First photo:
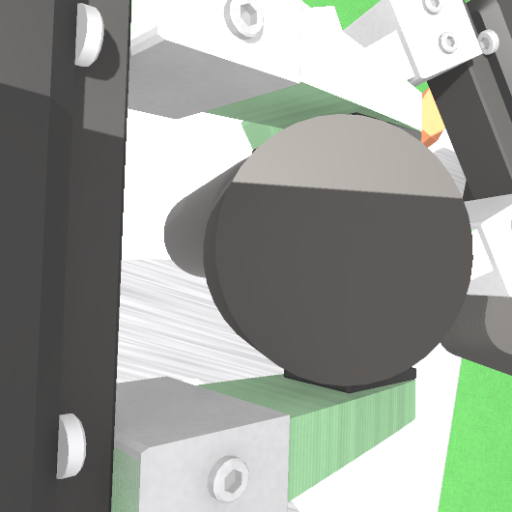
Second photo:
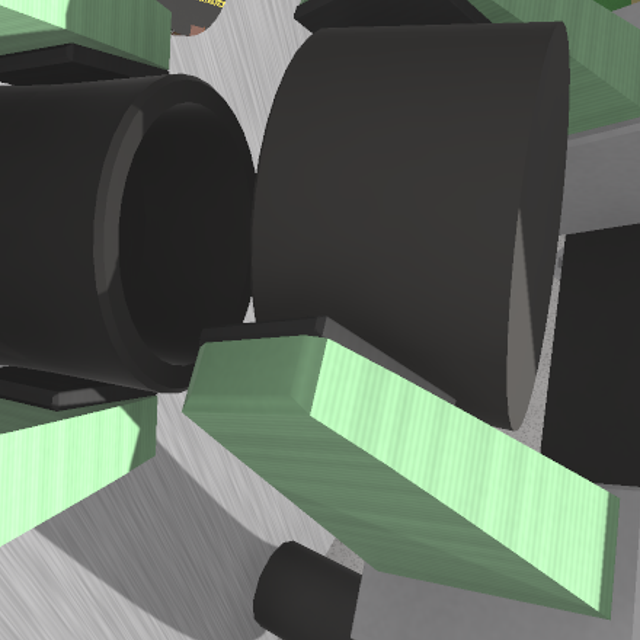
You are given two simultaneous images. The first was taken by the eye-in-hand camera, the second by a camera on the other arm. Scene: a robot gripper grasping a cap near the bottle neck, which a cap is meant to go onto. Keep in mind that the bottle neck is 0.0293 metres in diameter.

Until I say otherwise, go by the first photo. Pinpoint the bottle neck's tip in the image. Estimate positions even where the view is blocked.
[350, 205]
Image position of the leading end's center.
[313, 253]
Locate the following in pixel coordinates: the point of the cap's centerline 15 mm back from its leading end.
[343, 249]
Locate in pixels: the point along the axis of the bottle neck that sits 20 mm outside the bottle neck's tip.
[410, 193]
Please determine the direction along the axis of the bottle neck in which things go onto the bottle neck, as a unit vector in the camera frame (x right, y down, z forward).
[-0.38, 0.03, 0.92]
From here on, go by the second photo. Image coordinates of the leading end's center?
[316, 206]
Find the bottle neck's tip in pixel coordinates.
[192, 233]
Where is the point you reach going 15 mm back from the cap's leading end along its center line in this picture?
[490, 223]
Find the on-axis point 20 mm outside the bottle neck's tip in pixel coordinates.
[426, 245]
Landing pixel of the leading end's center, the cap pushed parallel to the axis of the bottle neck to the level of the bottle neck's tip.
[254, 205]
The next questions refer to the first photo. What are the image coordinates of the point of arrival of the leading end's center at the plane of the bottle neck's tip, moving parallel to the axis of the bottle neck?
[299, 253]
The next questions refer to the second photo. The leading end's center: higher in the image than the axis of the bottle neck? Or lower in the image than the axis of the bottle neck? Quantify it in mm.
higher, 3 mm
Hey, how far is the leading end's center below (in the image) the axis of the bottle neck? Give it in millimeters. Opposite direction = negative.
-3
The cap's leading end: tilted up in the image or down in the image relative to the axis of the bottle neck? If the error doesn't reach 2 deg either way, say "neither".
up
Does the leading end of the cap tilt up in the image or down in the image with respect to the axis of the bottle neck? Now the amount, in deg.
up, 4 deg
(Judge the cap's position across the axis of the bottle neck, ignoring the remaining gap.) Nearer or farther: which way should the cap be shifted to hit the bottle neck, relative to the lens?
Nearer
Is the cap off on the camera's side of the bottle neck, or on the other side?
the other side
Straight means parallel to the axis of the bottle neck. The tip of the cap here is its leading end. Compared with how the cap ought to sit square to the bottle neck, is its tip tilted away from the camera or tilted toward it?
Toward it
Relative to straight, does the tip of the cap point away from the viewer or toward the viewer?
toward
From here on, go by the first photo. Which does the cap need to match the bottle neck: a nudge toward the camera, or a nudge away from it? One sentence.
It needs a nudge away from the camera.
